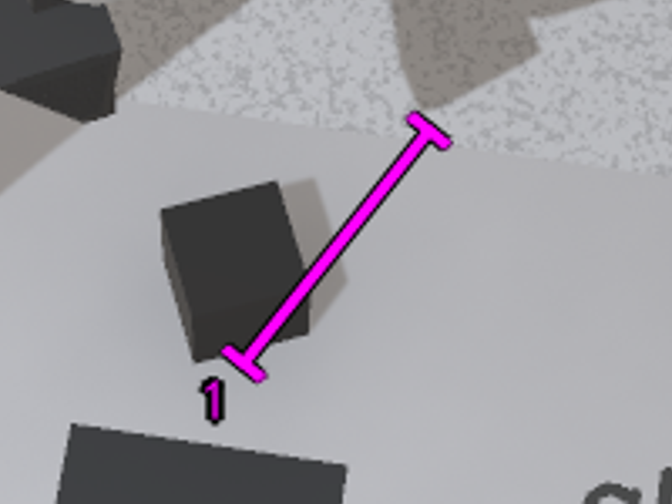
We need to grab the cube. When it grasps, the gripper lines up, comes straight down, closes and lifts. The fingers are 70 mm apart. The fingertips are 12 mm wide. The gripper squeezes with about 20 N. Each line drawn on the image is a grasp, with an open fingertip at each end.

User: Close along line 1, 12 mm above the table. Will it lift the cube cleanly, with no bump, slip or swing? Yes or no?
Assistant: No
